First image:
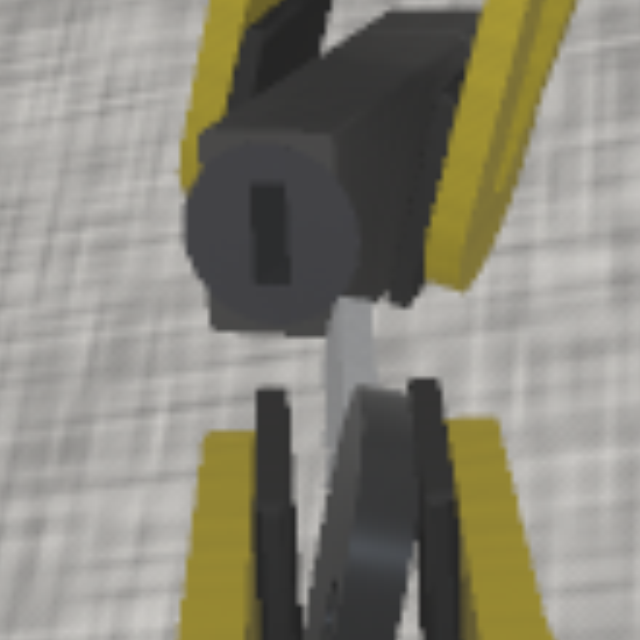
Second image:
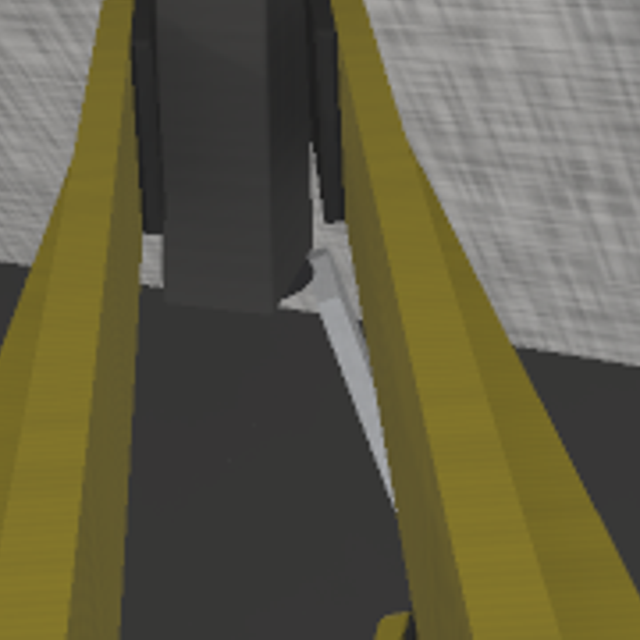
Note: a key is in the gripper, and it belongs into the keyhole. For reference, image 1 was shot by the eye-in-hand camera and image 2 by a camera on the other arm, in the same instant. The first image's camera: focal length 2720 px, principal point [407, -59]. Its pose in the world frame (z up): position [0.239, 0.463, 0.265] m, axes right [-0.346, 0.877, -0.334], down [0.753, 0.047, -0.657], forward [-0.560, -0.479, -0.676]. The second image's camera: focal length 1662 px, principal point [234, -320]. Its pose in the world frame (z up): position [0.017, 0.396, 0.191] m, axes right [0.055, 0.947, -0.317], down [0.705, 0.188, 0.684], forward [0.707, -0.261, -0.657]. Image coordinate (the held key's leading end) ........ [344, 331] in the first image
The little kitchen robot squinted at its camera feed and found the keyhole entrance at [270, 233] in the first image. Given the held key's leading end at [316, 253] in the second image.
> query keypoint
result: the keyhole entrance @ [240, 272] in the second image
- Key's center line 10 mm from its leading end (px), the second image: [356, 359]
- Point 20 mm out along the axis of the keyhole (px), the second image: [246, 494]
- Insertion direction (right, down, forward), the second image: [-0.03, -1.00, -0.08]
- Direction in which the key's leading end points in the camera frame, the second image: [-0.36, -0.93, 0.00]
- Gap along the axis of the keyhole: 0.6 mm
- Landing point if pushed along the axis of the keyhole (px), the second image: [316, 247]
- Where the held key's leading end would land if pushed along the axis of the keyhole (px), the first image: [347, 328]
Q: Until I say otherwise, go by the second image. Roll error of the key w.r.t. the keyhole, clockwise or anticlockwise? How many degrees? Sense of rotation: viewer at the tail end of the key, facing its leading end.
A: Clockwise, 13.8°
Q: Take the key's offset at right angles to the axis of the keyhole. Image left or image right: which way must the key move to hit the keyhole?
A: Image left
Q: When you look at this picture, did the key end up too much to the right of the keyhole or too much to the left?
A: right
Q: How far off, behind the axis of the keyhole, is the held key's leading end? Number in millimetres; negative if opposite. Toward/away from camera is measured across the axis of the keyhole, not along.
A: 4.7
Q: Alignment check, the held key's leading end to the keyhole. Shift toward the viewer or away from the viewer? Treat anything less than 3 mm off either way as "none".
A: Toward
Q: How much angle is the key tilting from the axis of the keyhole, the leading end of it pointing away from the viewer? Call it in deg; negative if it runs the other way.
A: 4.5
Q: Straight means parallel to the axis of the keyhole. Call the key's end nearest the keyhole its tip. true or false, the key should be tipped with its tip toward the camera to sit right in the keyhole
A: true
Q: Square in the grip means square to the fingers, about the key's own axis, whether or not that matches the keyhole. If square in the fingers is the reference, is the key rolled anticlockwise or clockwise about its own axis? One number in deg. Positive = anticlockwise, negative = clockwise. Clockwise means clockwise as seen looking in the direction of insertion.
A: -13.8
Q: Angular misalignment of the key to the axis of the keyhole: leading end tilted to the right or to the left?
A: Left
